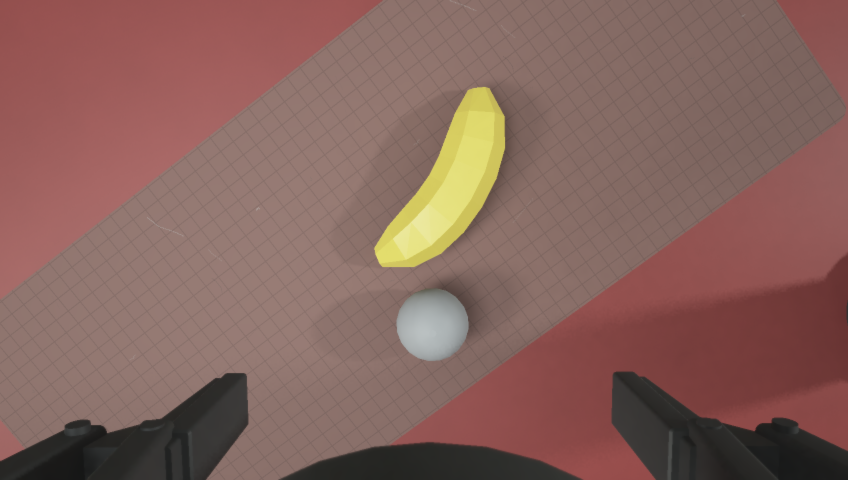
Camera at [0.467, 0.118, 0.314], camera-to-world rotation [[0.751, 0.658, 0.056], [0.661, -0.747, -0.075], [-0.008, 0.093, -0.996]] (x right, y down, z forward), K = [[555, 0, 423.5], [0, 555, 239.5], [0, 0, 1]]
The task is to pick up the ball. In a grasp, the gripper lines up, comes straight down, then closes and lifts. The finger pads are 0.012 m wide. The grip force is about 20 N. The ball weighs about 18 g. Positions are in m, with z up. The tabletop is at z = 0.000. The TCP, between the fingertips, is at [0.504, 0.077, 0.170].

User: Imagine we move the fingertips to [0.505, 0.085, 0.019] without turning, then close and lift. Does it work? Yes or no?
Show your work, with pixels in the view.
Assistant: Open fingertips: [350, 281] and [530, 280]
Their height above the table: 0.019 m
Way in: clear.
The fingers overlap it by 0.008 m from their tips.
They only catch its edge, so the first finger pushes it aside.
Answer: No

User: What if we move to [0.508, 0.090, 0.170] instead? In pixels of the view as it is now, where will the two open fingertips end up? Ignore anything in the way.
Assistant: [290, 370] and [655, 369]
